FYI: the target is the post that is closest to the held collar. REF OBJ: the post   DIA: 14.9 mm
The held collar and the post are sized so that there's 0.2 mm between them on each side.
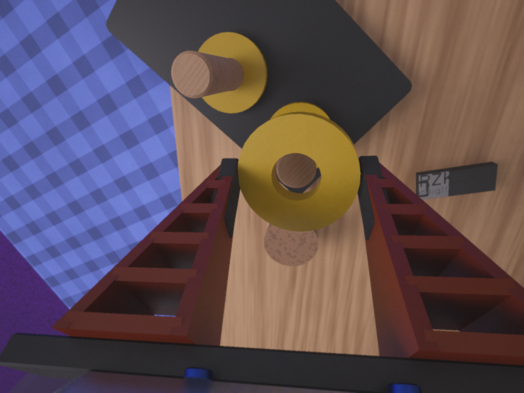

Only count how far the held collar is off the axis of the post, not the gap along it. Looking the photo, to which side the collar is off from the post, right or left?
Right
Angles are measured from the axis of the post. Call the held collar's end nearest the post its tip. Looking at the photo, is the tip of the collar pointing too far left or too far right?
It's pointing too far right.
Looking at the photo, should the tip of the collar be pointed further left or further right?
It should be pointed further left.
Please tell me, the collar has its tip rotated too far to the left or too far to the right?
Too far to the right.
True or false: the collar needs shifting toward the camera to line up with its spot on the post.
False
